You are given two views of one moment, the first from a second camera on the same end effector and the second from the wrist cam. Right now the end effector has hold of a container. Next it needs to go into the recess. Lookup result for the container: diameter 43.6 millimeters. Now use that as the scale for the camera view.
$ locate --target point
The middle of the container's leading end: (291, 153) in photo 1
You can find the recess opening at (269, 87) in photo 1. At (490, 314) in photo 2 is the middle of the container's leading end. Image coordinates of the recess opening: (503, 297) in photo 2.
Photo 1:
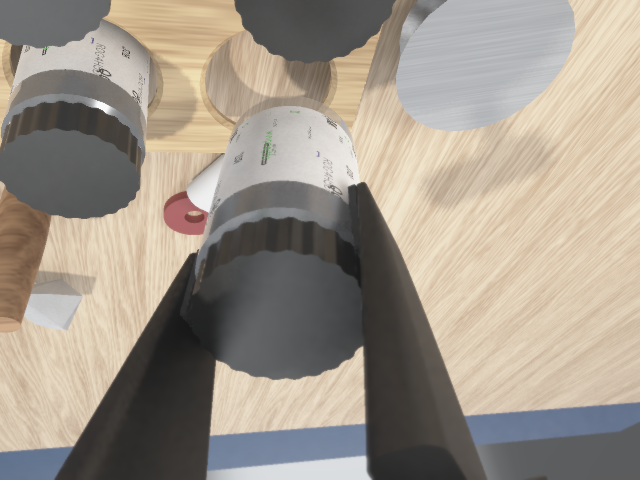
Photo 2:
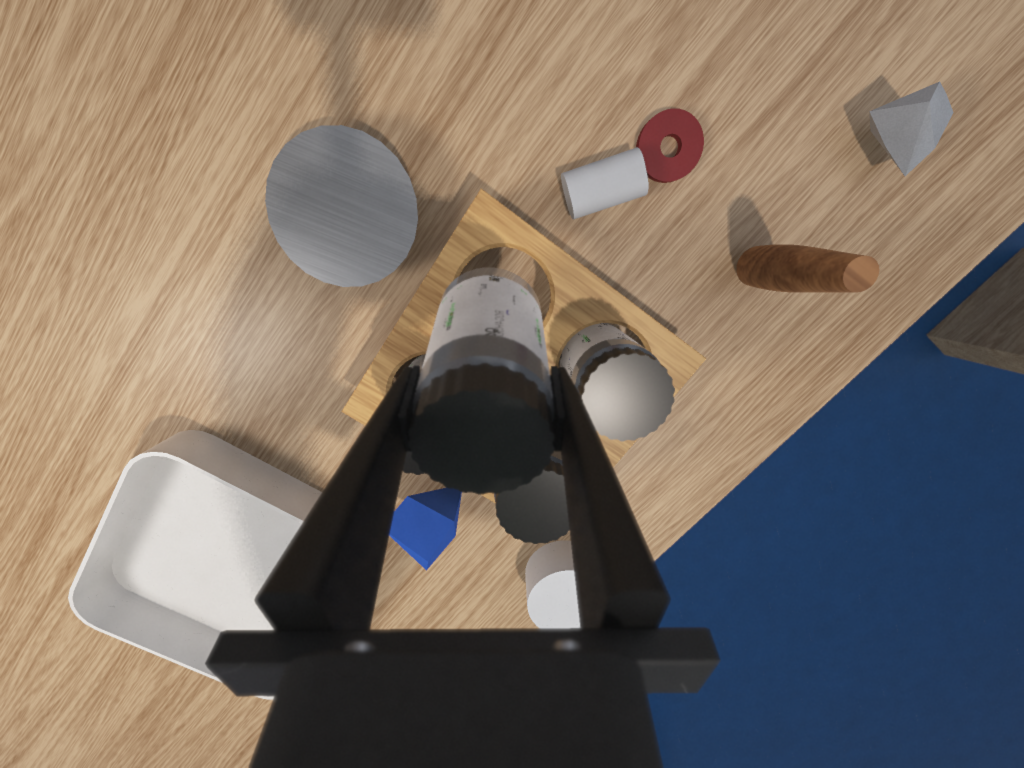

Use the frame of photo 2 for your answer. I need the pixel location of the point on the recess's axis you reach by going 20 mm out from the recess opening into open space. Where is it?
(503, 302)
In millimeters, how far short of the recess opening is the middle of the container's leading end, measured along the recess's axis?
41.6 mm
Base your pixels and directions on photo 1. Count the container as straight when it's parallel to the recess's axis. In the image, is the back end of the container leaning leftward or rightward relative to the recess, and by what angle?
Leftward, 7°
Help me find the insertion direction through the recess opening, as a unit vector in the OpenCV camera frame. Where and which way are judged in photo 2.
[-0.02, -0.30, 0.95]
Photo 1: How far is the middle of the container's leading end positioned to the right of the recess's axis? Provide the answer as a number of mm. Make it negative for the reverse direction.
4.1
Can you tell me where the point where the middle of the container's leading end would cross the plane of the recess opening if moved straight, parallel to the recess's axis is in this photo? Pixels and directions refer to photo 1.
(278, 77)
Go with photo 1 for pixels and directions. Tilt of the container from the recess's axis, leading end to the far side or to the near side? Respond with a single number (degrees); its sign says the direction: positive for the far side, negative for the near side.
18
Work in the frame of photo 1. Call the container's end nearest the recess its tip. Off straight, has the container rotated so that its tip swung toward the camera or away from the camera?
Away from the camera
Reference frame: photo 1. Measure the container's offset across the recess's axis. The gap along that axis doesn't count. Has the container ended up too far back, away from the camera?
No
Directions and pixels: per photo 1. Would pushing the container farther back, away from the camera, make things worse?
No
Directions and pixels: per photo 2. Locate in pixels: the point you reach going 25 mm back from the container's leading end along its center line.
(488, 344)
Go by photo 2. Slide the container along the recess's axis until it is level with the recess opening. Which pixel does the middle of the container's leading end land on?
(493, 302)
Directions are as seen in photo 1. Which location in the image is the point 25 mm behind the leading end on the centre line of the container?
(289, 192)
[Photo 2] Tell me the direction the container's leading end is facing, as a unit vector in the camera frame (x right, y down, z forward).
[-0.01, -0.60, 0.80]
